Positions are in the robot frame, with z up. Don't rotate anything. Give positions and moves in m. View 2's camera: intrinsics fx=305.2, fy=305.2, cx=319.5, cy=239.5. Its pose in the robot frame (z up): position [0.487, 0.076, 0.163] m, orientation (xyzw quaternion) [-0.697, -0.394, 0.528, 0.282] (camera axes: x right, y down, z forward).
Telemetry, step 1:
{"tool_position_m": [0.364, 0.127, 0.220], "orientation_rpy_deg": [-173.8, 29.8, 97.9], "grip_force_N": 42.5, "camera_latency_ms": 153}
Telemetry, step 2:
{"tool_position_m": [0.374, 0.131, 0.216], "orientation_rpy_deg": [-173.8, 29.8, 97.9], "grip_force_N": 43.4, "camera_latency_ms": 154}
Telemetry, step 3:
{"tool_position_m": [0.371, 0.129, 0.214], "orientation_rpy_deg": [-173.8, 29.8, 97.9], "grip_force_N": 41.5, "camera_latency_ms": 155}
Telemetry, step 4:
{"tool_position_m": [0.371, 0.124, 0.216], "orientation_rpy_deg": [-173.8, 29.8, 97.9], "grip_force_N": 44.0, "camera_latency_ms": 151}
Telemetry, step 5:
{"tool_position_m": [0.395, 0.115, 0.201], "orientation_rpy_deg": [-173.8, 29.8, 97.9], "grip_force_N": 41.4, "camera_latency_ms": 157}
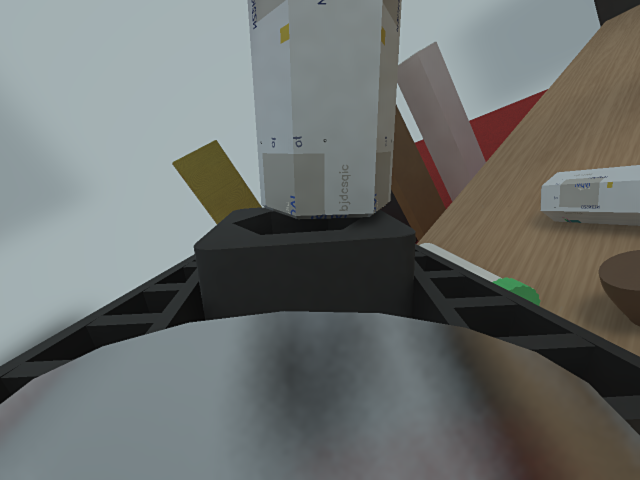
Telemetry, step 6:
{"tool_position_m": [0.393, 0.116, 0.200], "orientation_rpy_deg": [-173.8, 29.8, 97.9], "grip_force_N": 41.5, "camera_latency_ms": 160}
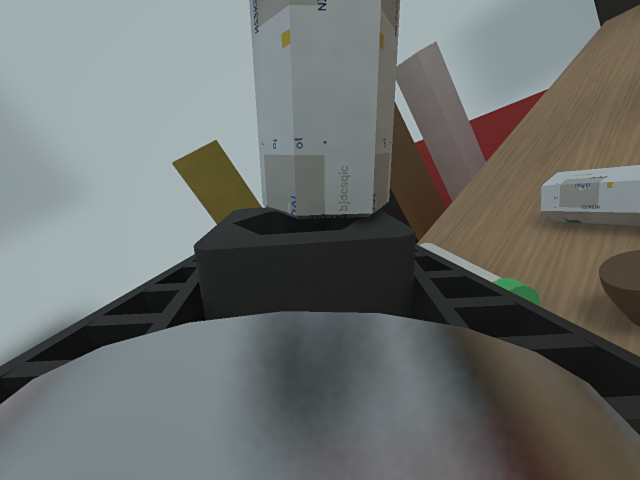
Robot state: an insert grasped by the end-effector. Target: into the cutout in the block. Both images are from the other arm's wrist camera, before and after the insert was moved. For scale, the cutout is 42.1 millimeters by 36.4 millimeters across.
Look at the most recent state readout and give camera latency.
160 ms

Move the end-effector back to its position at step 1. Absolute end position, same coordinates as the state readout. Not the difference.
[0.364, 0.127, 0.220]
